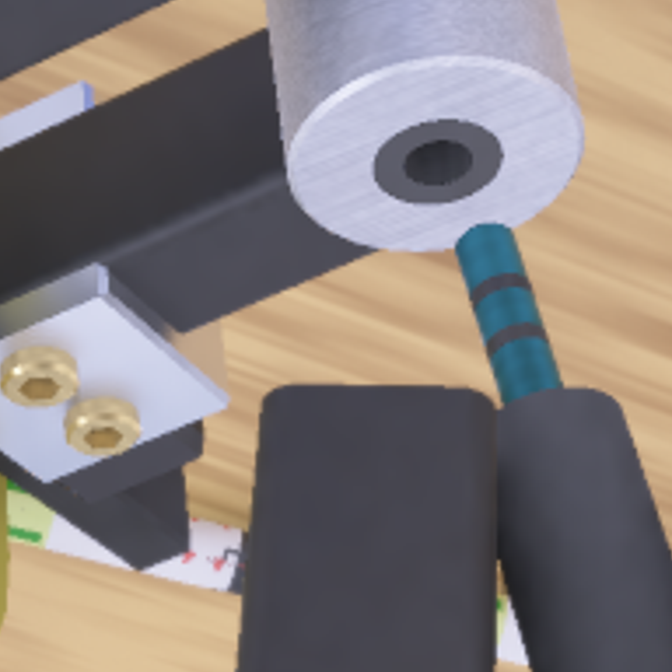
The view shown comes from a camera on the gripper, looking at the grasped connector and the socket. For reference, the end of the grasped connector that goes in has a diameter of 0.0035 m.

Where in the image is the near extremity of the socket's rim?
[433, 140]
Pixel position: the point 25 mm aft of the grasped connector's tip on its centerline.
[601, 611]
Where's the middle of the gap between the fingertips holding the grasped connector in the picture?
[604, 475]
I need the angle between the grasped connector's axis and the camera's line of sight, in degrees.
52 deg
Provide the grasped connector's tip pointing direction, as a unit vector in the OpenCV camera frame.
[-0.25, -0.78, 0.58]
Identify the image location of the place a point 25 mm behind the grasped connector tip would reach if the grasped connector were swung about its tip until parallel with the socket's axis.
[554, 626]
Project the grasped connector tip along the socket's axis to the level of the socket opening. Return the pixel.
[460, 119]
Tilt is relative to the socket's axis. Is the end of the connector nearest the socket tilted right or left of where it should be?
left
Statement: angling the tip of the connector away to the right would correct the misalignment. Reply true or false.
true
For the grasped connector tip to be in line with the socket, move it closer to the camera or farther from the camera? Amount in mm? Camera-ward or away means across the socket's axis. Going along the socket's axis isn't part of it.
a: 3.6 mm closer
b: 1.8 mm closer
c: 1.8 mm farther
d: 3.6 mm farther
d
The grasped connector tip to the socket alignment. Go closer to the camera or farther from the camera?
Farther
